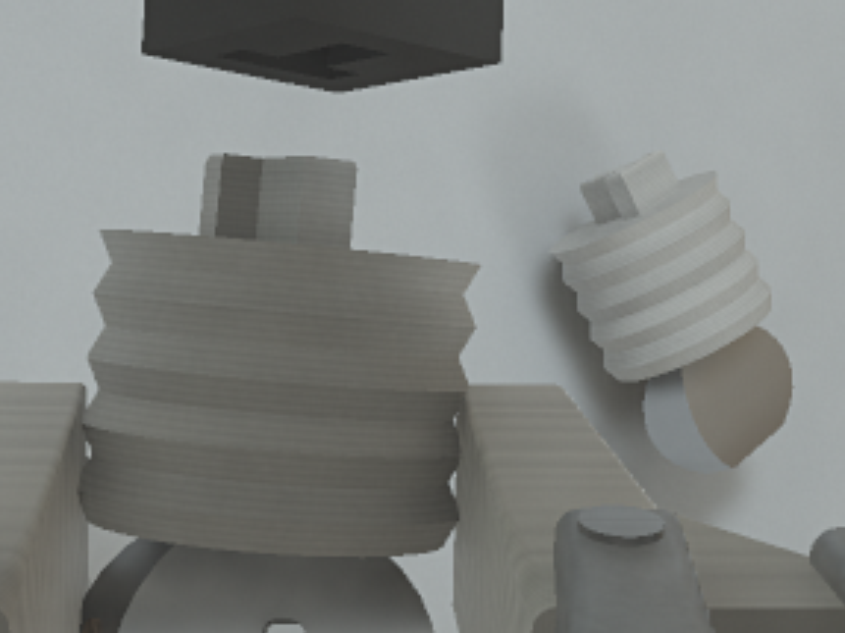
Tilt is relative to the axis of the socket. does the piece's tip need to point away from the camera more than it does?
yes
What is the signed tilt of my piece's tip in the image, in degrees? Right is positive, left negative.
2°
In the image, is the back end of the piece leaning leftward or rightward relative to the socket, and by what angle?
Leftward, 2°
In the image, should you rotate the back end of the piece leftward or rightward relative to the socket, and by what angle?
Rightward, 2°
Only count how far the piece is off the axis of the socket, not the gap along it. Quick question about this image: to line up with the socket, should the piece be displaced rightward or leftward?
It should be displaced rightward.
